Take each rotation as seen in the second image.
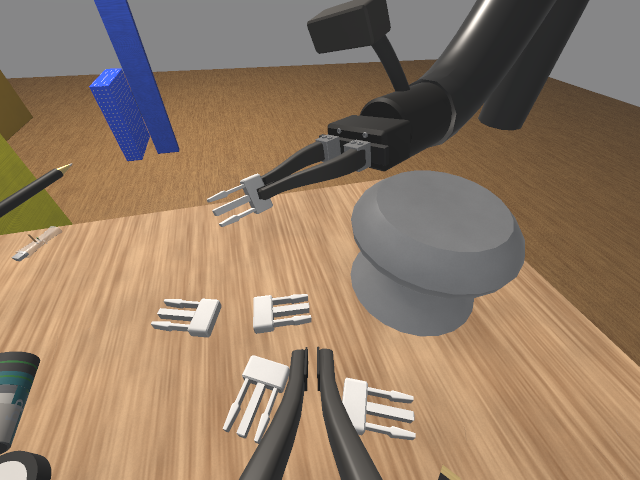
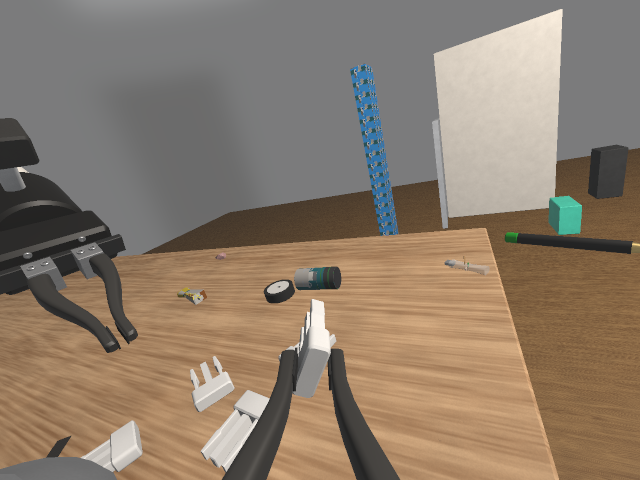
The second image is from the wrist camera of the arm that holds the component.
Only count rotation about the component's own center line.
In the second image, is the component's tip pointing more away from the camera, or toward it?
Away
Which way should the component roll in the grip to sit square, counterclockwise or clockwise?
Counterclockwise
